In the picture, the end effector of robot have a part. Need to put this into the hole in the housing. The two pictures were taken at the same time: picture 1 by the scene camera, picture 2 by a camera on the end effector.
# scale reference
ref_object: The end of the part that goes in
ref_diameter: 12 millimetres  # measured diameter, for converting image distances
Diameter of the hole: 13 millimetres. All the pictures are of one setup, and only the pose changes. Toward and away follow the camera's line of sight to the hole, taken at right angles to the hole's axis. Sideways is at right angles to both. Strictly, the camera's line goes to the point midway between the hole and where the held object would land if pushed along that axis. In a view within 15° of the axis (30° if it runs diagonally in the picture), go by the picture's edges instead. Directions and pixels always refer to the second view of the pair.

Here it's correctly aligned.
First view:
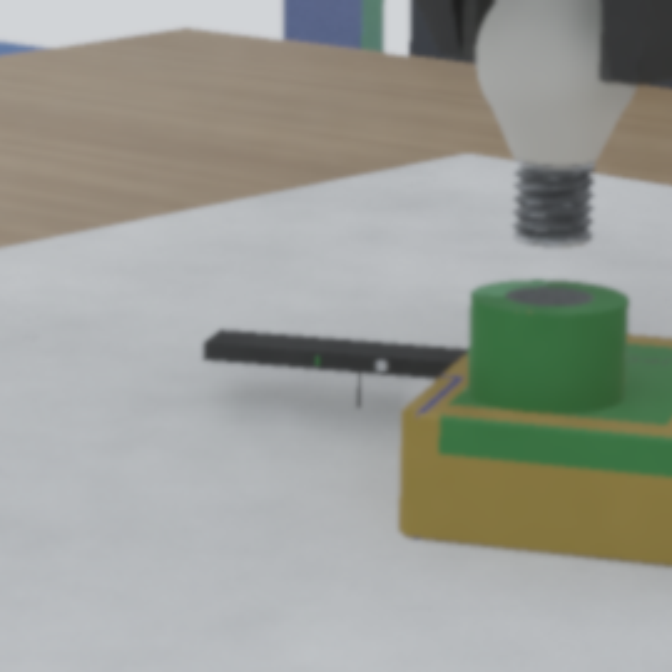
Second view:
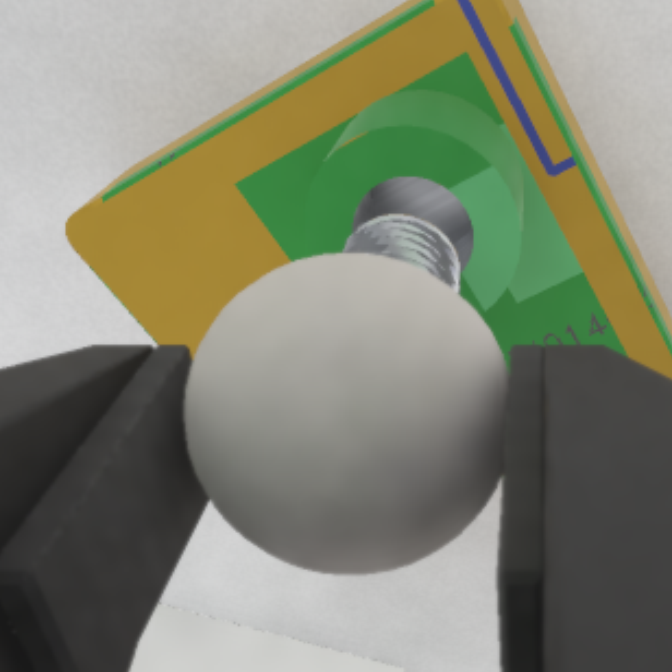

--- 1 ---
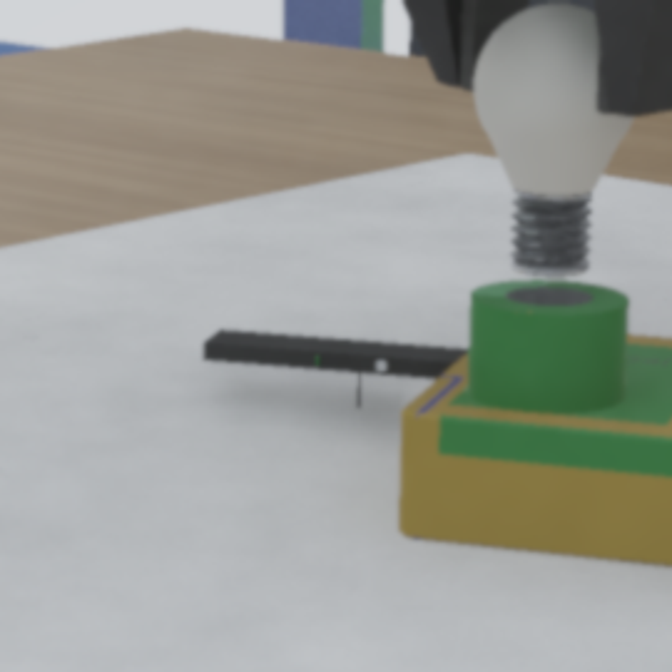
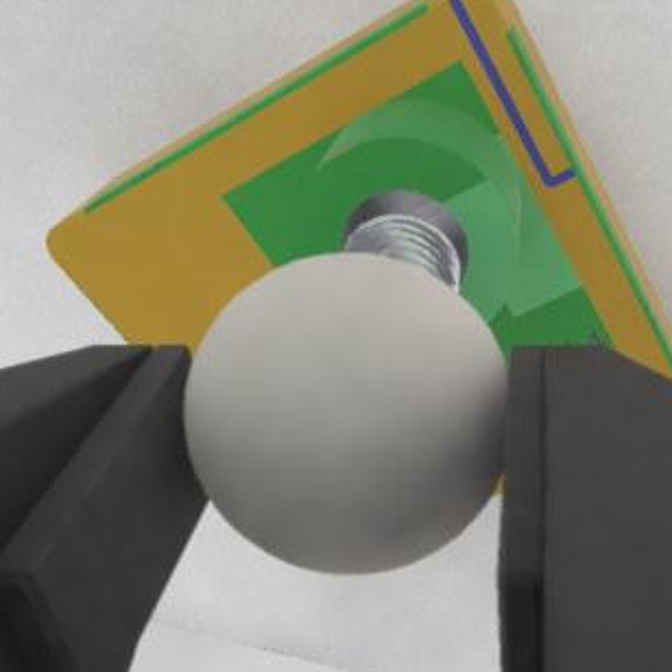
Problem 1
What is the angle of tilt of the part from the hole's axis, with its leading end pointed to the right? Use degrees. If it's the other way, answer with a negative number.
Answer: 0
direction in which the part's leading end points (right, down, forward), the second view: [0.00, -0.57, 0.82]
